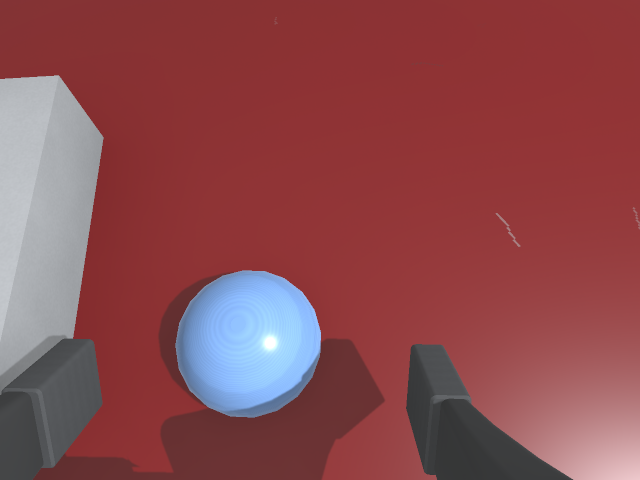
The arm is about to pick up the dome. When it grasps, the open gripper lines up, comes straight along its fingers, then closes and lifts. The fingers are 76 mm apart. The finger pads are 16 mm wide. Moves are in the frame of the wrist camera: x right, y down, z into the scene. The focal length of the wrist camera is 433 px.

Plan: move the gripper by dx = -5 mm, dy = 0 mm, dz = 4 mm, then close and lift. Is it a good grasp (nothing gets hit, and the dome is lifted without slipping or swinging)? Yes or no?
No
